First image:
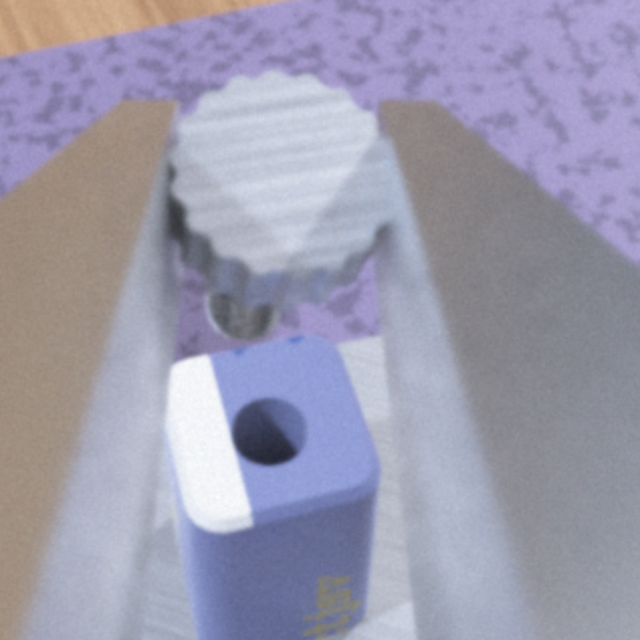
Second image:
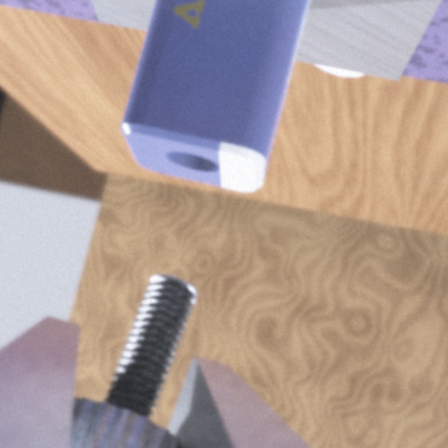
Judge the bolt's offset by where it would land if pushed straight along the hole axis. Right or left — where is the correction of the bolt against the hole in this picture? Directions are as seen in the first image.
Right
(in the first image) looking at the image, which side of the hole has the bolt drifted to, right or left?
left
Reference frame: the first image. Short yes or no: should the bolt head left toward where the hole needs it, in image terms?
No
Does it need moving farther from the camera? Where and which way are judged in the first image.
No.
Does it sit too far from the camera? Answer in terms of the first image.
Yes.
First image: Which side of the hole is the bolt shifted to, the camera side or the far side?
The far side, 3 mm.
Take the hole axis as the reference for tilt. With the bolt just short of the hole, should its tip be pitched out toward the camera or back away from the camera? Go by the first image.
Out toward the camera
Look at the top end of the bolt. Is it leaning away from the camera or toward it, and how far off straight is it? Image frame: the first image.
Toward the camera, 16.4 degrees
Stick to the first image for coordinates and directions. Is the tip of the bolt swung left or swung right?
It's swung left.
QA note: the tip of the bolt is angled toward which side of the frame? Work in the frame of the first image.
Left
